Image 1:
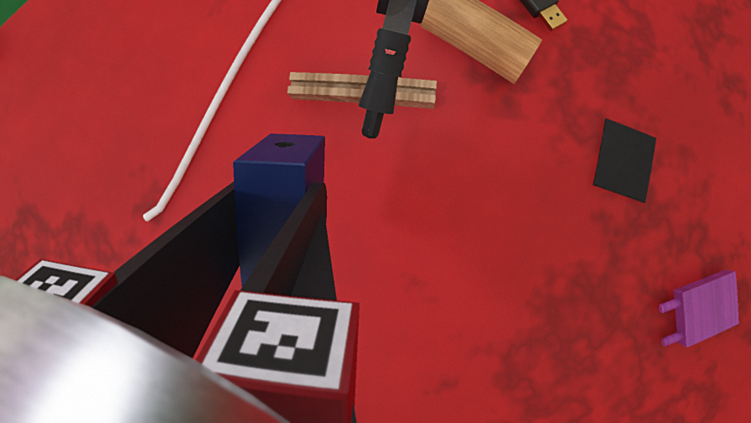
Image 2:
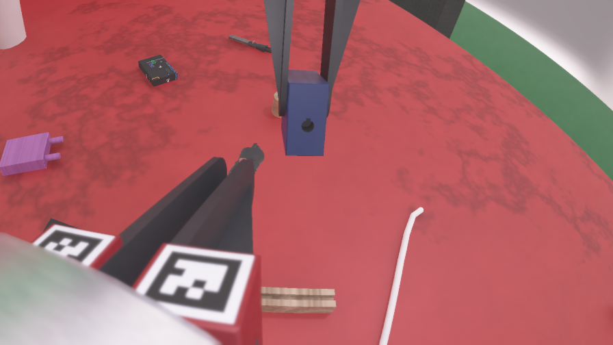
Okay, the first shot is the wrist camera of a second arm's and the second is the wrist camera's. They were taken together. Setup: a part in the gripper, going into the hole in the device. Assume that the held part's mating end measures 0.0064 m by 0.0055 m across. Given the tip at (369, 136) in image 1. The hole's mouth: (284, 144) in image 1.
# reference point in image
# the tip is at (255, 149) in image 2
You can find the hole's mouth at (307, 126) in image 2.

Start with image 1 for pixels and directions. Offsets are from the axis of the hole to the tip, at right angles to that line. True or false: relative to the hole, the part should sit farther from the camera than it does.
False
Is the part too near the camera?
No
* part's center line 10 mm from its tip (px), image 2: (251, 156)
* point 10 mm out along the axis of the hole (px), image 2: (310, 133)
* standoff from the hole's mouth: 1.4 mm
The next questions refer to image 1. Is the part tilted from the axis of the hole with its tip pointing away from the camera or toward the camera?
away
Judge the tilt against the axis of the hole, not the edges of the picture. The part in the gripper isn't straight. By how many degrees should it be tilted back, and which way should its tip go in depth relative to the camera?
4°, tip toward the camera
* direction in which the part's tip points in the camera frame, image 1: [-0.23, 0.88, 0.41]
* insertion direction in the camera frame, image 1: [-0.06, 0.93, 0.36]
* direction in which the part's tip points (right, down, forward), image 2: [0.05, -0.37, 0.93]
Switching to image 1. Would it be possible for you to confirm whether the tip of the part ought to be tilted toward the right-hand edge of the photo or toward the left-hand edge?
It ought to be tilted toward the right-hand edge.
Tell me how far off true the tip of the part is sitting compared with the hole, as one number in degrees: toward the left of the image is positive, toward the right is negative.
9°
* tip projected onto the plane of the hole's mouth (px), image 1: (369, 140)
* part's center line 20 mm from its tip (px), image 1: (384, 74)
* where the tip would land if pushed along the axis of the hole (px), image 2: (256, 148)
